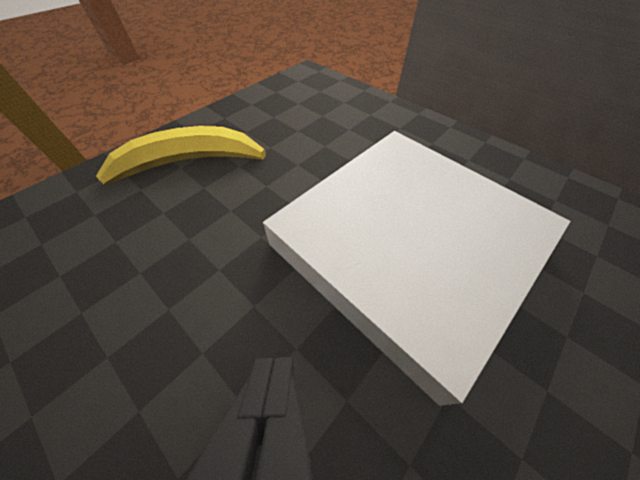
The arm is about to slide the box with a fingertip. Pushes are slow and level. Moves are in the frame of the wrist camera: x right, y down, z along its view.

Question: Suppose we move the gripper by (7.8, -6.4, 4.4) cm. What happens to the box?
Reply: It slides along with almost no turn.
